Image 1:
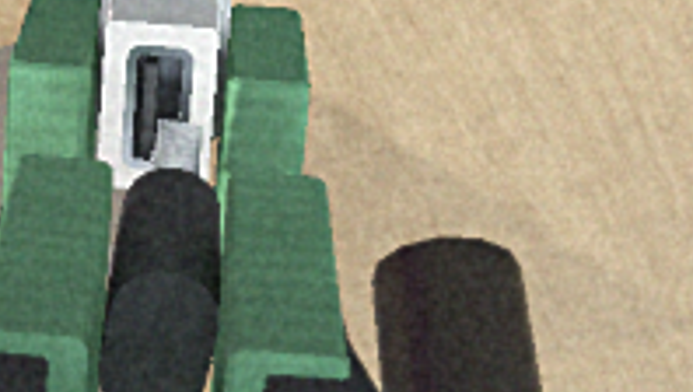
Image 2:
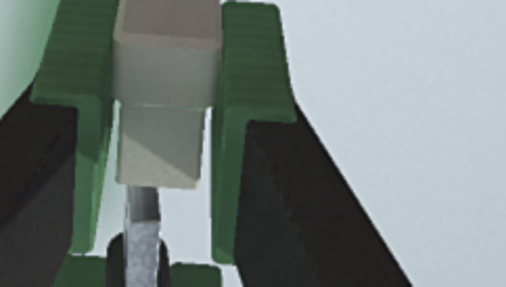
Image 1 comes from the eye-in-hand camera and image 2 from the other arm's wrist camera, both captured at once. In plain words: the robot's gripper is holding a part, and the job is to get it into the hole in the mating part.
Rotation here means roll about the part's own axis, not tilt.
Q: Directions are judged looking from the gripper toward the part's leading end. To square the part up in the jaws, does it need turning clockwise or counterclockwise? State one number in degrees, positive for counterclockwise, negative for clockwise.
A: +7
